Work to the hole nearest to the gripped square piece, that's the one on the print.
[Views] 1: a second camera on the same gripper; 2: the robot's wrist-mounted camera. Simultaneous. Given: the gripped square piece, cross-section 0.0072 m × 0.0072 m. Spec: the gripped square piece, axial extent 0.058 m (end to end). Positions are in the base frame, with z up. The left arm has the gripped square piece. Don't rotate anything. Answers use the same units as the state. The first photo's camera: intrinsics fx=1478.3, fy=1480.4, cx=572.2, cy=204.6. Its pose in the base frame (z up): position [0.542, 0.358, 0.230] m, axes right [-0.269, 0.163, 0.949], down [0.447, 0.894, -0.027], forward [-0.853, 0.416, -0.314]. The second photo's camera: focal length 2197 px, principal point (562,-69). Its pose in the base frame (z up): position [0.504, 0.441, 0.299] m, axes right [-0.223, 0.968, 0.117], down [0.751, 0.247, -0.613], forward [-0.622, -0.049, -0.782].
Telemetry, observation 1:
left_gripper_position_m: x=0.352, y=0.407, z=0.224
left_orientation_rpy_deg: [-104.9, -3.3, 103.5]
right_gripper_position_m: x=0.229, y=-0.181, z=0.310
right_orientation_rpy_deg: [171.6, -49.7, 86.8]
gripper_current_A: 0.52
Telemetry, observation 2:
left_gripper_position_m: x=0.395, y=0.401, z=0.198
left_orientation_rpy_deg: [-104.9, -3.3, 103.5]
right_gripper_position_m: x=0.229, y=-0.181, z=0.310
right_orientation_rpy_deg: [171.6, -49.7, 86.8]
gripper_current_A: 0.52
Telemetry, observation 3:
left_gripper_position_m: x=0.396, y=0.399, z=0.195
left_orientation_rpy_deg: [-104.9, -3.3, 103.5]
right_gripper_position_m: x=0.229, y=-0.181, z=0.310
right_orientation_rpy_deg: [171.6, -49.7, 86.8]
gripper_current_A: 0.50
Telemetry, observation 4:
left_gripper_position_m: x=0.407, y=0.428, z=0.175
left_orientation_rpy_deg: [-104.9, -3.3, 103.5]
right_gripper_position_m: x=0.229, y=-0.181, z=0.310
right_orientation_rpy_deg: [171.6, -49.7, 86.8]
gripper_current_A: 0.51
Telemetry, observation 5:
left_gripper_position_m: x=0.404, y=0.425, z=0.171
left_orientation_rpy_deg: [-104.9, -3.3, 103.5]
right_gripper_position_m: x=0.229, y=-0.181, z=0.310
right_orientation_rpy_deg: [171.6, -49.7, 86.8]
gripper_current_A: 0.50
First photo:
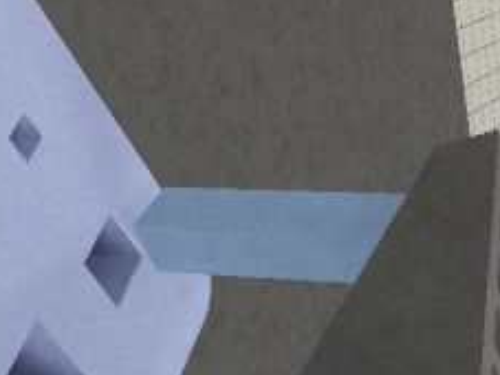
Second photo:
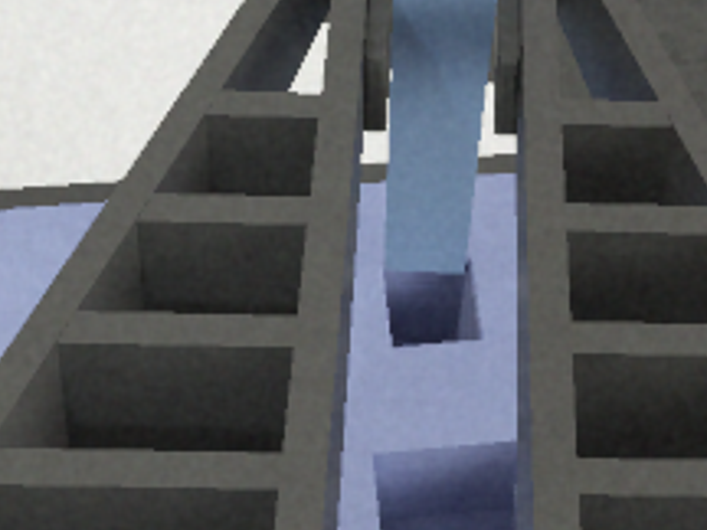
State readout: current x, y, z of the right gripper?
x=0.229, y=-0.181, z=0.310
